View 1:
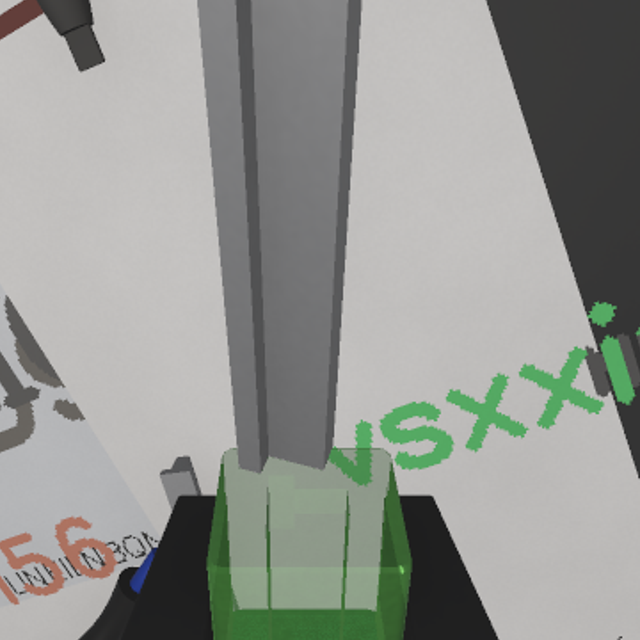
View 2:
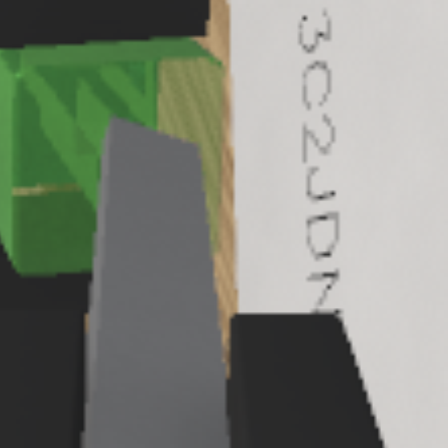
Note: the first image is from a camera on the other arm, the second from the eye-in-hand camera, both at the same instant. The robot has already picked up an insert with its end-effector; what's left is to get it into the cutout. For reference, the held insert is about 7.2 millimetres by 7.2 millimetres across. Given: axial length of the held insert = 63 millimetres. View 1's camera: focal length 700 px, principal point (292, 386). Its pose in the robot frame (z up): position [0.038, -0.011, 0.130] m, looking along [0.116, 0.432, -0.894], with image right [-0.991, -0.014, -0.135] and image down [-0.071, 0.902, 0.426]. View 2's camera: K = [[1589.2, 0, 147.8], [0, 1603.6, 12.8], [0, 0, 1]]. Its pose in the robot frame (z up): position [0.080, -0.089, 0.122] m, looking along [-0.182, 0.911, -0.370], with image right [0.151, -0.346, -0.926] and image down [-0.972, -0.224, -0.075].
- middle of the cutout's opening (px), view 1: (307, 500)
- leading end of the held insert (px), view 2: (140, 172)
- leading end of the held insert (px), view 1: (290, 447)
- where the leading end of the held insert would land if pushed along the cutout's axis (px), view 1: (290, 500)
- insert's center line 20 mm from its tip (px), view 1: (289, 266)
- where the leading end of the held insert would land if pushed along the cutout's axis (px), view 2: (121, 148)
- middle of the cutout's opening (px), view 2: (120, 168)
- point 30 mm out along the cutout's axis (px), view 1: (312, 184)
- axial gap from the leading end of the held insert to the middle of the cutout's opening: 6 mm
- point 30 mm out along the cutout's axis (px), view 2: (229, 312)
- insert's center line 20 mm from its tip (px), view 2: (140, 268)
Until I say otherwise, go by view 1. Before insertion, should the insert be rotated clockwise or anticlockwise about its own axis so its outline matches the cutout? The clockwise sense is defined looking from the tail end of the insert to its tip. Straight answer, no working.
anticlockwise
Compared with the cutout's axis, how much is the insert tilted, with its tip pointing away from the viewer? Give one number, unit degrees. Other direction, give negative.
14
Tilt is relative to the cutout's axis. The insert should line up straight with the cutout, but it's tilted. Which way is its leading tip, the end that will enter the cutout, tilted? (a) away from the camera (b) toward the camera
a
